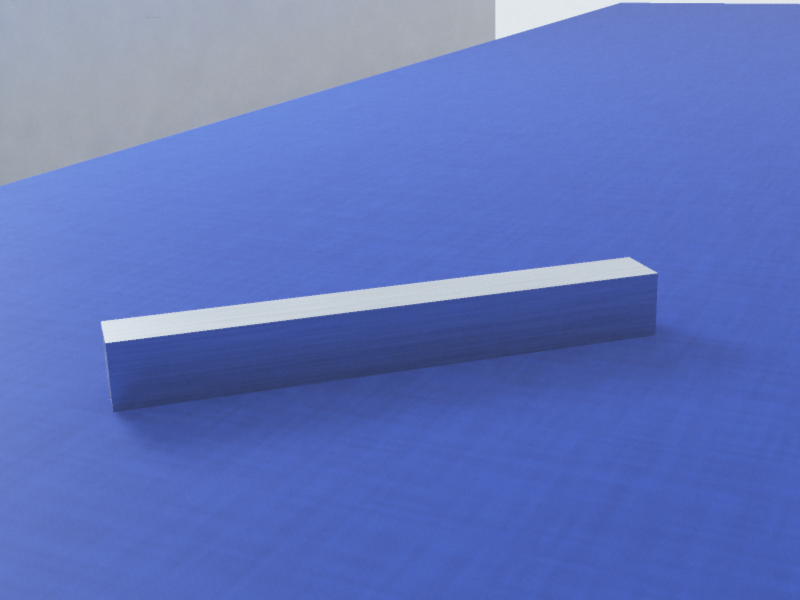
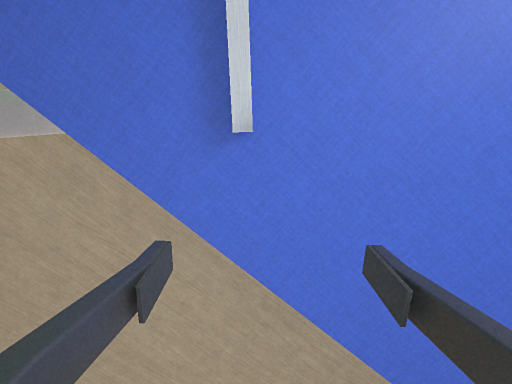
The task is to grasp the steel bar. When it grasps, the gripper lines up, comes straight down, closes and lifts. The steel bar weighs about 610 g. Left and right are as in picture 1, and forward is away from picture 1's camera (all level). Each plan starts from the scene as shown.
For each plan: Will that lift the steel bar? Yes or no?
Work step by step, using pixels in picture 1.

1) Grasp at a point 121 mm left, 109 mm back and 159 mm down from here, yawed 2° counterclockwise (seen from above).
Open fingertips: [397, 324] and [508, 456]
Their height above the table: 13 mm
Way in: a finger hits the steel bar at [370, 298].
Answer: No

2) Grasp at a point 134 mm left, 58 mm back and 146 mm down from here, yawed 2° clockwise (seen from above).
Open fingertips: [369, 242] and [435, 336]
Their height above the table: 25 mm
Way in: clear.
Between the pads: nothing. They close 4 mm short of it.
Answer: No
